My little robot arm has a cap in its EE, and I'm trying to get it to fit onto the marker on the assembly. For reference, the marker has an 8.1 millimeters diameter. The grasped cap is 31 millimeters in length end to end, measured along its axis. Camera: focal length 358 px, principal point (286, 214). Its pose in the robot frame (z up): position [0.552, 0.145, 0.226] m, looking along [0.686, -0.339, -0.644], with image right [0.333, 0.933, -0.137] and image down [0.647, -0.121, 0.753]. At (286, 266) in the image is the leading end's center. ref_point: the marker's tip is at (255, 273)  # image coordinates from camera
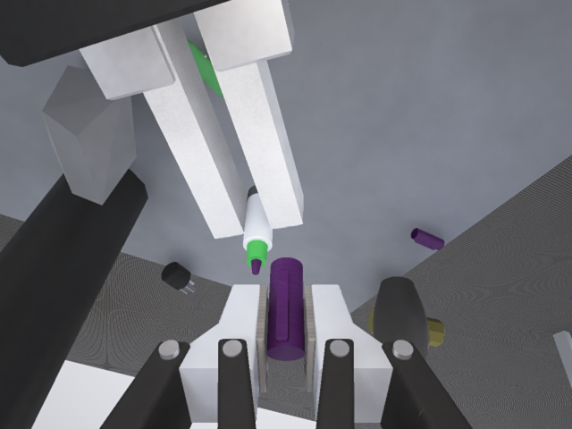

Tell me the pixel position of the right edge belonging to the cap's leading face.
(302, 266)
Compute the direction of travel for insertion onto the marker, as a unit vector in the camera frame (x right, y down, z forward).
[0.00, -0.73, 0.69]
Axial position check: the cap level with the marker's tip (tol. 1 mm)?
yes
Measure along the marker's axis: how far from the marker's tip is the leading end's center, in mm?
0 mm
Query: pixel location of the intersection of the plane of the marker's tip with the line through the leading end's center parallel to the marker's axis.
(286, 265)
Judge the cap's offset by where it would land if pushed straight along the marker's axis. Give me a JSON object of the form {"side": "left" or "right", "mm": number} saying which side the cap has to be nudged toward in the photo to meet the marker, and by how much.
{"side": "left", "mm": 11}
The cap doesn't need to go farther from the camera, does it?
Yes, it does.
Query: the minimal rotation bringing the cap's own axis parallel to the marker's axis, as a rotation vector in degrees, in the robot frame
[-1, -1, 0]
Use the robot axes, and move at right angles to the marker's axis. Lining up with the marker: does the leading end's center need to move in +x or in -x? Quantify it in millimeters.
+x, 1 mm
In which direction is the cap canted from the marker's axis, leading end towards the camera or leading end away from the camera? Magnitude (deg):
towards, 1 degree
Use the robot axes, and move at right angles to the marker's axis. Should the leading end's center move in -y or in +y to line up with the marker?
-y
